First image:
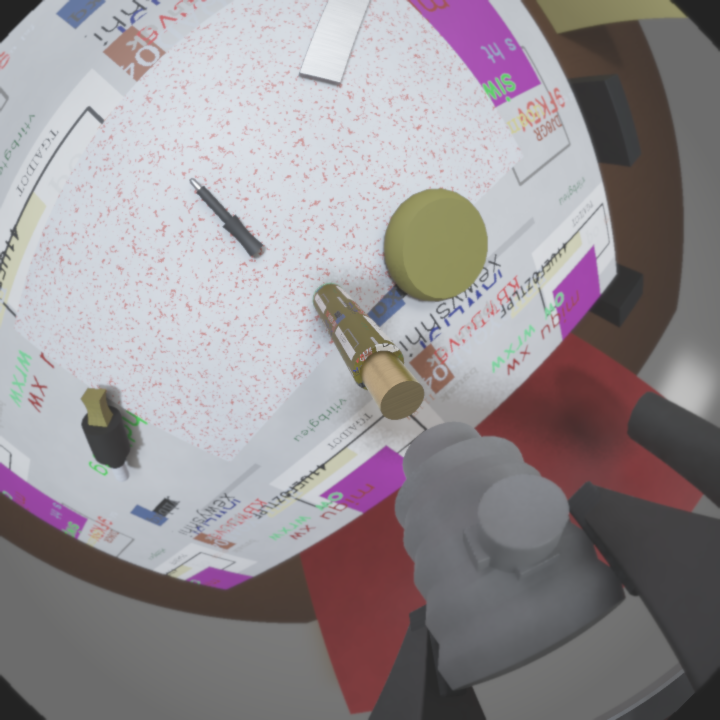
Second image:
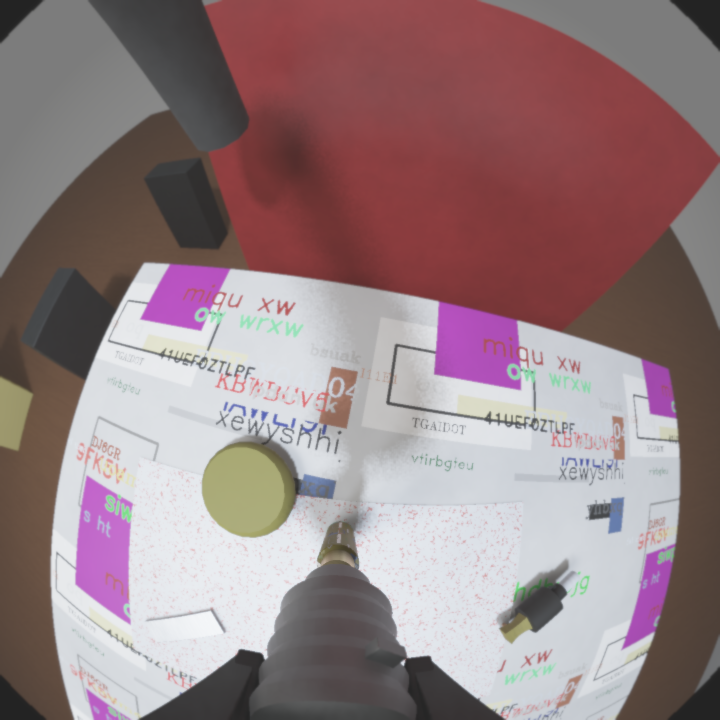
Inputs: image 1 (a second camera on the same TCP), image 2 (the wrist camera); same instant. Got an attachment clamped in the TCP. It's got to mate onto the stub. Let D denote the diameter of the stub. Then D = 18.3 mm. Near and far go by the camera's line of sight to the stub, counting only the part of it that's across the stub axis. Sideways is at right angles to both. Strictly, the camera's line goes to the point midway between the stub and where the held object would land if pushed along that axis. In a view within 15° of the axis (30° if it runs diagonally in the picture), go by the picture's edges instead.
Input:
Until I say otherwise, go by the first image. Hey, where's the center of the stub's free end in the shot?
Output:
(403, 401)
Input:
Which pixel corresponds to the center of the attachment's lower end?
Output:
(443, 456)
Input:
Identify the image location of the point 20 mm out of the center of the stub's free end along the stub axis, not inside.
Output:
(428, 436)
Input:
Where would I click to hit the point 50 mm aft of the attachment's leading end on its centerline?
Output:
(514, 592)
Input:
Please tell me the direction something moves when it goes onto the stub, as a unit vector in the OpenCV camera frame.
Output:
[-0.31, -0.48, 0.82]
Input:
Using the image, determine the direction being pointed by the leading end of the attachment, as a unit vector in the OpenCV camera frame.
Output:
[-0.10, -0.34, 0.93]
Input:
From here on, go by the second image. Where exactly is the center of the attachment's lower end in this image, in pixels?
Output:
(337, 589)
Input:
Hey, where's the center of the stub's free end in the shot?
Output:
(336, 576)
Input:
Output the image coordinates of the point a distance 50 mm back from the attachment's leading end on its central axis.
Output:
(333, 686)
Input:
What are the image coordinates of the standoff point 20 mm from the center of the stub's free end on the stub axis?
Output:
(335, 590)
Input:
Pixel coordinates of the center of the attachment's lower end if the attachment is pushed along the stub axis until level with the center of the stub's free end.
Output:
(338, 570)
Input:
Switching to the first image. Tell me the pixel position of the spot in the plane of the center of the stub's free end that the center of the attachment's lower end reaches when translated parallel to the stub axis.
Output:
(406, 405)
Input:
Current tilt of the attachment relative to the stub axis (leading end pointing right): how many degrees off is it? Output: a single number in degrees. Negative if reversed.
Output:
4
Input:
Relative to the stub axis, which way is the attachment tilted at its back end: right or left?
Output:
Left
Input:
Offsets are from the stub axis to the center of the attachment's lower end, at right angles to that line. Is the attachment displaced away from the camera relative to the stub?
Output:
Yes
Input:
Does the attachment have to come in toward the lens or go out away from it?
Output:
in
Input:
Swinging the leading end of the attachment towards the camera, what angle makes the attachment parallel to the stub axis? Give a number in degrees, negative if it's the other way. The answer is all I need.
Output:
15
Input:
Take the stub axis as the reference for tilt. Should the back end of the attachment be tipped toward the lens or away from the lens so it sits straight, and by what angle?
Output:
Away from the lens, 15°
